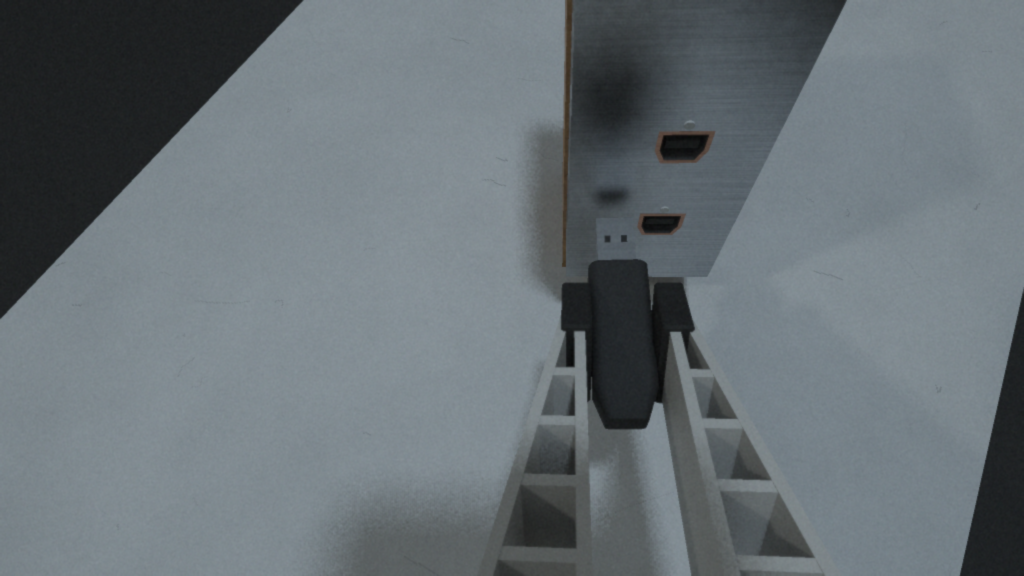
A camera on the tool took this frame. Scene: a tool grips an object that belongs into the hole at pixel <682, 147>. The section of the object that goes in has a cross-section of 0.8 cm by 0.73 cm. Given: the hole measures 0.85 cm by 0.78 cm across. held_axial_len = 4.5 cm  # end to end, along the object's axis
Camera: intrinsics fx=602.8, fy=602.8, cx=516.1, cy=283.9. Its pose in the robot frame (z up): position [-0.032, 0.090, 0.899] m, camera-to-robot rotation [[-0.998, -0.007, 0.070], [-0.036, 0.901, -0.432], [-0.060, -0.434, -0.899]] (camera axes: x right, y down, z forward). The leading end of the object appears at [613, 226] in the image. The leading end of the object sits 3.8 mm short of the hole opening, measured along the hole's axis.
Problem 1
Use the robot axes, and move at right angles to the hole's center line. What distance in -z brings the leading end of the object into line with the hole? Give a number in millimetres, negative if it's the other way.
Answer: -22.7
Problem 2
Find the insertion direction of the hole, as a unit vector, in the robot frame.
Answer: [0.00, -1.00, 0.00]
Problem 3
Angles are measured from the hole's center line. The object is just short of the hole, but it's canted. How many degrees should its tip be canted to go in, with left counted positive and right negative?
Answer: -2°
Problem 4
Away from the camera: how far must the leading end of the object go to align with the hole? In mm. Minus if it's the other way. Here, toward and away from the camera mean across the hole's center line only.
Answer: -20.4
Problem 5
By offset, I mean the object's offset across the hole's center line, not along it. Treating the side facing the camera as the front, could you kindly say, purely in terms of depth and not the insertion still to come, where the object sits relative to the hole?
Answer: Behind it
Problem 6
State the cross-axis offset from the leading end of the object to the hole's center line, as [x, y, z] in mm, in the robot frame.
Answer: [-11.5, 0.0, 22.7]
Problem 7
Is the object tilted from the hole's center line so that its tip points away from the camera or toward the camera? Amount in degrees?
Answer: 2° away
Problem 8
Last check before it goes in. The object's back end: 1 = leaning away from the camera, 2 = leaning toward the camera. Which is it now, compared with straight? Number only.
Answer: 2
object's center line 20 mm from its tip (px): [618, 306]
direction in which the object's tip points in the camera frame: [0.02, -0.88, 0.47]
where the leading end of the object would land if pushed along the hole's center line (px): [612, 211]
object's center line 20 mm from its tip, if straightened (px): [616, 307]
